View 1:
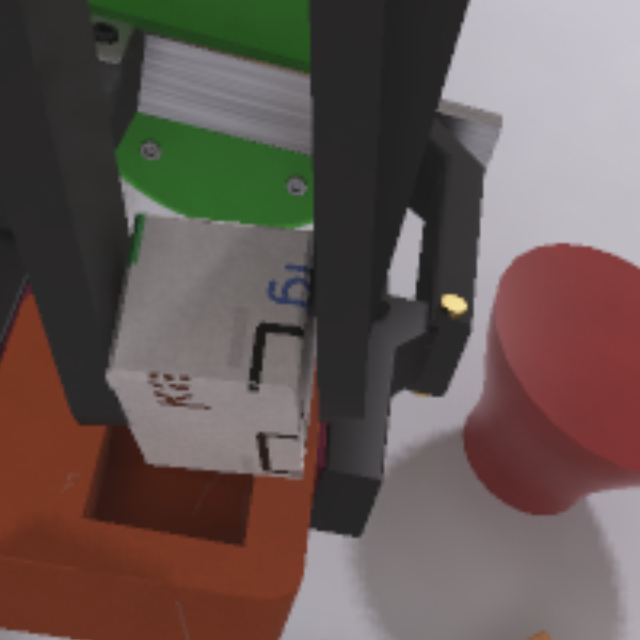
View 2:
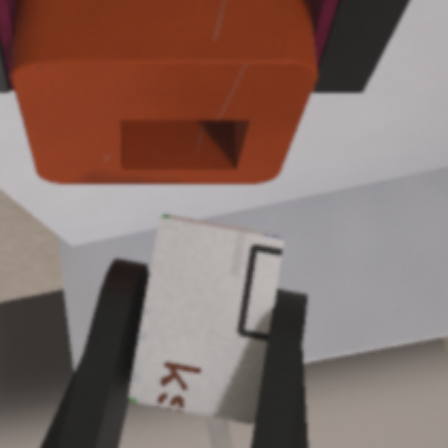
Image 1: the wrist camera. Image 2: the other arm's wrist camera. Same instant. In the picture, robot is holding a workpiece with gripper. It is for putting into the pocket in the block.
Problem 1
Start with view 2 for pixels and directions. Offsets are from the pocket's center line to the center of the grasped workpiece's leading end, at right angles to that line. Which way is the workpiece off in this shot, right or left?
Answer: It's off to the right.

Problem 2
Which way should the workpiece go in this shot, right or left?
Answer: It should go left.

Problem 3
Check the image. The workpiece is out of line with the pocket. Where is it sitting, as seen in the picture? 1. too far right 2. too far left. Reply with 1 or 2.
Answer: 1

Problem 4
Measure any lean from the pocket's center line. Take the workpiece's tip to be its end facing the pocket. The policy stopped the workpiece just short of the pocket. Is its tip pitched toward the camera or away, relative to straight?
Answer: Its tip is pitched toward the camera.

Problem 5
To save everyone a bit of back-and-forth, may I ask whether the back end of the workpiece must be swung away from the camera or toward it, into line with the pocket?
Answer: Toward

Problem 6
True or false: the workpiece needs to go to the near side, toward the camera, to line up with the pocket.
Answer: False

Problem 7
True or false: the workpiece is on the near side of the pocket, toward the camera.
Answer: True

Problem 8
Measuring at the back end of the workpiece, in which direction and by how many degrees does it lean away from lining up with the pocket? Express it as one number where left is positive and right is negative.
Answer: +12°

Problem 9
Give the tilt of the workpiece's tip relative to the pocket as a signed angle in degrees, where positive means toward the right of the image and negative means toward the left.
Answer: +12°

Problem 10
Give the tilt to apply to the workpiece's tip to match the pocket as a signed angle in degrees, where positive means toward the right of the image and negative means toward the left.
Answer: -12°
